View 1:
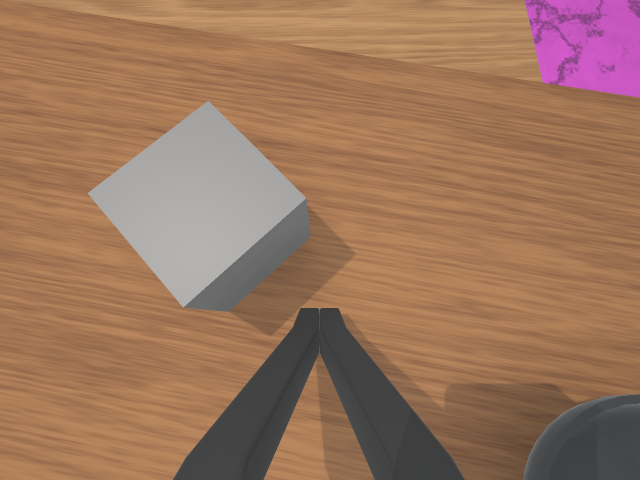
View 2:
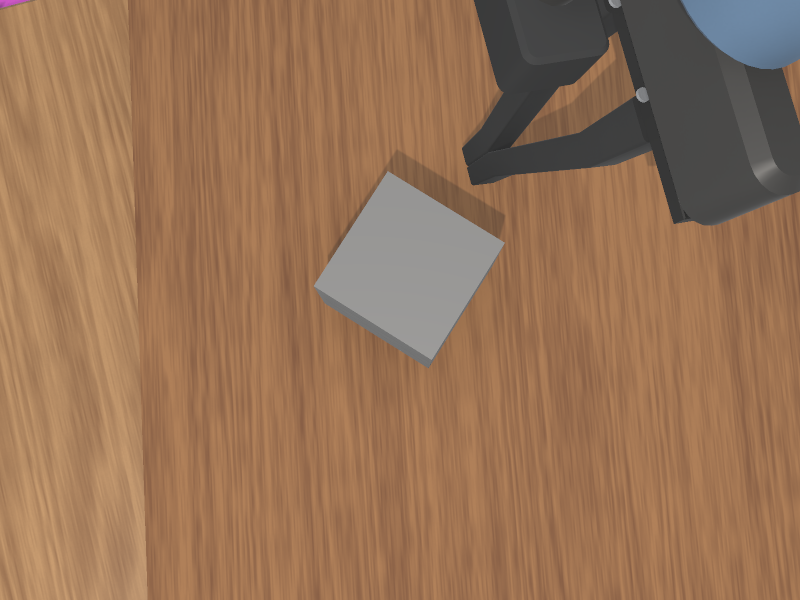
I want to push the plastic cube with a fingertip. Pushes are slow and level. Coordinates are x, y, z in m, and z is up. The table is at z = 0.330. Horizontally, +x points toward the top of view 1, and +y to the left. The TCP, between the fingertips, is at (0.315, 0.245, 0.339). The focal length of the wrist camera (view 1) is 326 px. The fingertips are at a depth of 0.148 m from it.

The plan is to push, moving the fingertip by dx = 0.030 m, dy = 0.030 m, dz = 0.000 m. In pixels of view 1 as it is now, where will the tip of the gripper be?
(255, 255)

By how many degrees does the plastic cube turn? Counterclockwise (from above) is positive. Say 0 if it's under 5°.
0
